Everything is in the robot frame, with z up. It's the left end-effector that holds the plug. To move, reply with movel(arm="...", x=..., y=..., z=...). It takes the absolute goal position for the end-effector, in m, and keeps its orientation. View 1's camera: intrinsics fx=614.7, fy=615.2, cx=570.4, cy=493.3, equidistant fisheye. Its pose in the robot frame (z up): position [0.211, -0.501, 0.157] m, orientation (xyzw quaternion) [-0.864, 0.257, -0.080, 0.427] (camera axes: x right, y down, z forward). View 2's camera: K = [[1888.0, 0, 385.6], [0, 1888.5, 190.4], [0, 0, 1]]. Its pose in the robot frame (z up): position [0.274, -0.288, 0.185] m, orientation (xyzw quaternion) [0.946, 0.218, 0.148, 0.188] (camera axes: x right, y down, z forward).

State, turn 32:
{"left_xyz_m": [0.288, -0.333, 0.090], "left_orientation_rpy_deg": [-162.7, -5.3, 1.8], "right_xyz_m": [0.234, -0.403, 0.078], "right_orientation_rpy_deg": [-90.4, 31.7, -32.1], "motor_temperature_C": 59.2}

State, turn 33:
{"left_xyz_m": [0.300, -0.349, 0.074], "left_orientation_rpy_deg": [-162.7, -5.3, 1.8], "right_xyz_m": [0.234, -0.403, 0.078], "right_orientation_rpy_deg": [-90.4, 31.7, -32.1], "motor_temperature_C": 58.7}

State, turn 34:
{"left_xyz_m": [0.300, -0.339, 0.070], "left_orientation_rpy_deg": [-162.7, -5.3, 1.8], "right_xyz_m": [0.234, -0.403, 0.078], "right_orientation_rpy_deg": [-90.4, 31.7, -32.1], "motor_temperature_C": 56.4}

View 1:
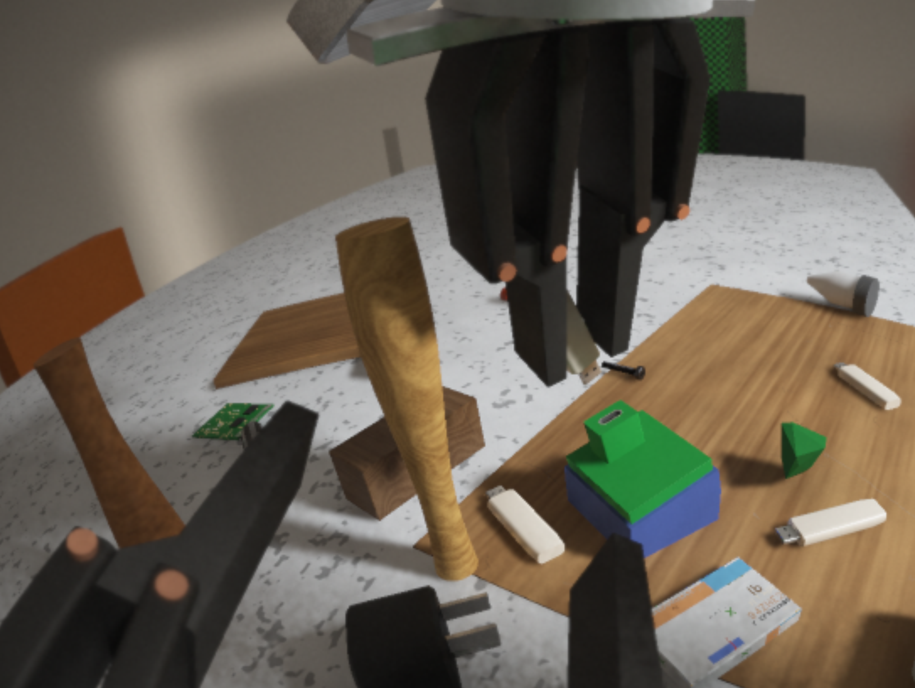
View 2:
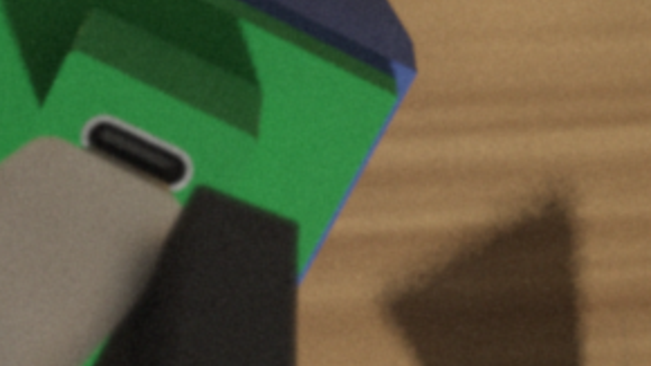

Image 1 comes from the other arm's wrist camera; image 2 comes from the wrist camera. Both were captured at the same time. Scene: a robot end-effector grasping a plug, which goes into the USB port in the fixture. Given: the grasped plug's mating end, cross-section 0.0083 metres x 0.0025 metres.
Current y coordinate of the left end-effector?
-0.339 m
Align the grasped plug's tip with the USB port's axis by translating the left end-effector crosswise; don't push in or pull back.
movel(arm="left", x=0.301, y=-0.343, z=0.070)
